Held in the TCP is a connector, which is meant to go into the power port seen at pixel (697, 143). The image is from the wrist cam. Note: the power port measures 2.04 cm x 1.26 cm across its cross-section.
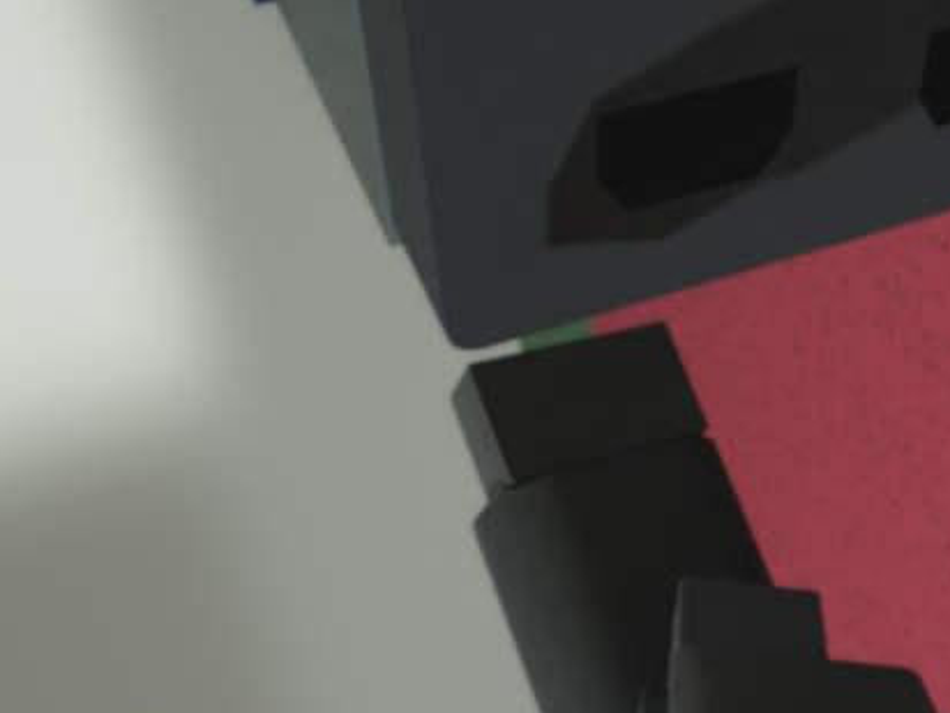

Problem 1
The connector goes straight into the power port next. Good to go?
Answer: No. Swing the connector's back end 8° to the right and 20° nearer to the camera, pivoting on its tip. Twist it 11° anticlockwise, as seen from its back end. Move the connector 22.6 mm to the right and 3.6 mm nearer to the camera. Then push it straight in.
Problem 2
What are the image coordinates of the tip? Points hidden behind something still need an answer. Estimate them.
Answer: (550, 367)
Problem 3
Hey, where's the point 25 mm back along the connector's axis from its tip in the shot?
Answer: (648, 618)
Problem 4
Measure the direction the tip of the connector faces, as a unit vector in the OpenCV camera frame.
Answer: [-0.37, -0.90, 0.23]
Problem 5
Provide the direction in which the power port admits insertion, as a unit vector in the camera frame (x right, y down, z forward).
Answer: [-0.43, -0.72, 0.55]
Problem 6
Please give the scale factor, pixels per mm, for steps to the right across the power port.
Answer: 10.6
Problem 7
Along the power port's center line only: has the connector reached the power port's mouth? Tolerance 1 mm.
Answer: no
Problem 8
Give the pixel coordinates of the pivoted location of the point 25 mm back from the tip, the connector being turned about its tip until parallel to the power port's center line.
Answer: (660, 575)
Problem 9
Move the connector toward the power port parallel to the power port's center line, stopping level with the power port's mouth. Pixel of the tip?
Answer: (509, 288)
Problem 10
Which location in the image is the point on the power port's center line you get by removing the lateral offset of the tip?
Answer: (748, 217)
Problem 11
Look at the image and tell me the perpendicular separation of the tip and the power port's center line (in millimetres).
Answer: 22.9 mm
